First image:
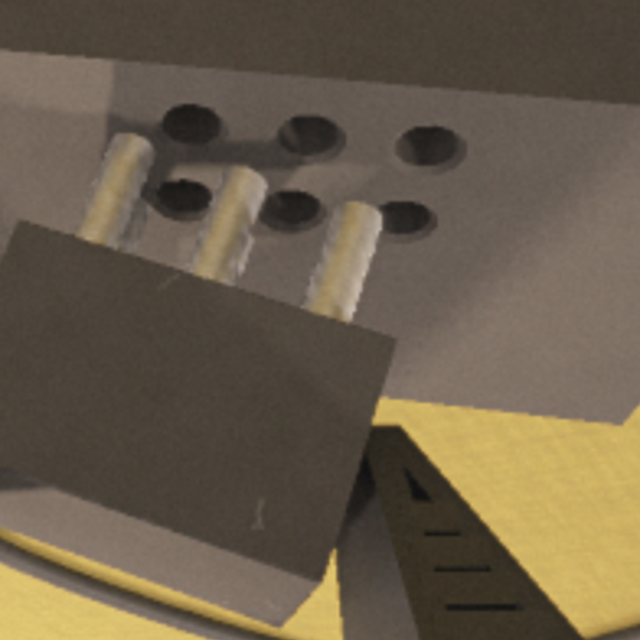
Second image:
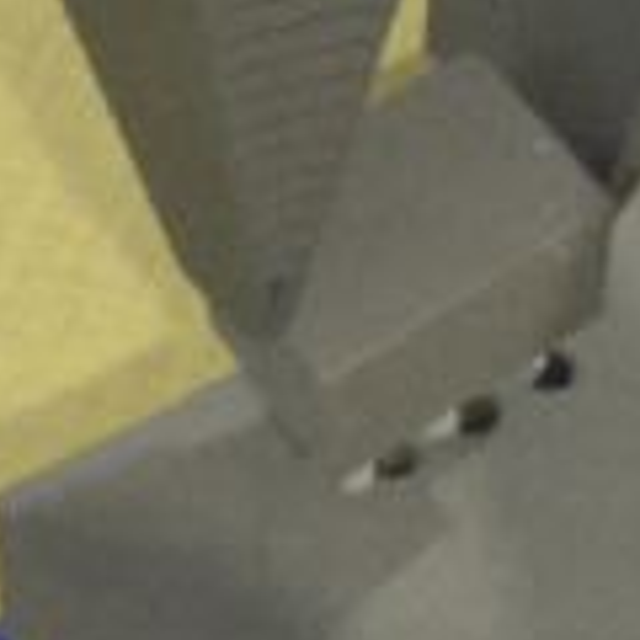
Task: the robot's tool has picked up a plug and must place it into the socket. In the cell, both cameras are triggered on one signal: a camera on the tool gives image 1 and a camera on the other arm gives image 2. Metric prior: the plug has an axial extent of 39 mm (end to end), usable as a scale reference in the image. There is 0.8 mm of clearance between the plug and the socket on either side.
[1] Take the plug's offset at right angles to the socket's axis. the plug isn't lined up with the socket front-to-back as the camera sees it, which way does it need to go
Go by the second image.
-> back, away from the camera
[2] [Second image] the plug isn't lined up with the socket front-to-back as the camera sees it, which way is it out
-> forward, toward the camera
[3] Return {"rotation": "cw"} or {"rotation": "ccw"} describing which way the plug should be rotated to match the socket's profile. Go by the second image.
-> {"rotation": "ccw"}
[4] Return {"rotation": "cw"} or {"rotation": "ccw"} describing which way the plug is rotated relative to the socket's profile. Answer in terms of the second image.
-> {"rotation": "cw"}
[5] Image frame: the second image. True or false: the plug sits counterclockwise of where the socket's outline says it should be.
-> False.
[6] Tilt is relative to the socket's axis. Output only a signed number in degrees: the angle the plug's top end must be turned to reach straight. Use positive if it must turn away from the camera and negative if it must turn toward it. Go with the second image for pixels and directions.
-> 14
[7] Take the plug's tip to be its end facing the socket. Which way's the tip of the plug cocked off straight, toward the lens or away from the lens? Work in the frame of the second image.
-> Away
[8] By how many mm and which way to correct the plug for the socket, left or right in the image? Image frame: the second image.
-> 3.7 mm right
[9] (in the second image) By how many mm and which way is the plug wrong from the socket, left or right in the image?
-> 3.7 mm left
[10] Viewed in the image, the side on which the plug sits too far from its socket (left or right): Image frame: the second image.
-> Left
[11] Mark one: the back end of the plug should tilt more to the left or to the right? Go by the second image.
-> right
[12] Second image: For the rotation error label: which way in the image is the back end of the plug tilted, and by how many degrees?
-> Left, 4°
